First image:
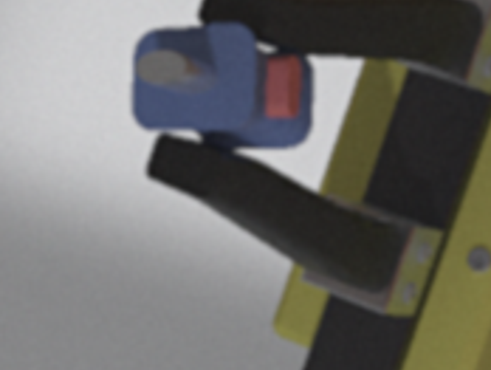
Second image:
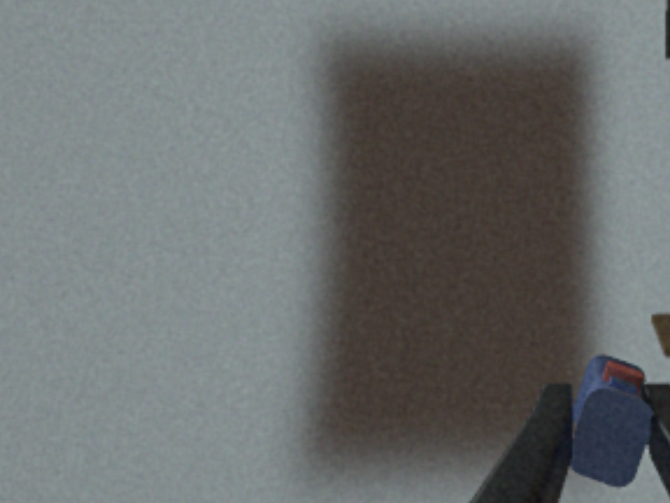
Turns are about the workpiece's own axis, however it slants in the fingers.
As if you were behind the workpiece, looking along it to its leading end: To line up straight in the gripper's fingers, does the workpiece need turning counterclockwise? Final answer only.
Yes
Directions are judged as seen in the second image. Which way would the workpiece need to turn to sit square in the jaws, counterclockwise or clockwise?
Counterclockwise
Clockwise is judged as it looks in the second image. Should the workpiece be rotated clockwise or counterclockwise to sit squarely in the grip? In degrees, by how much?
Counterclockwise, 19 degrees
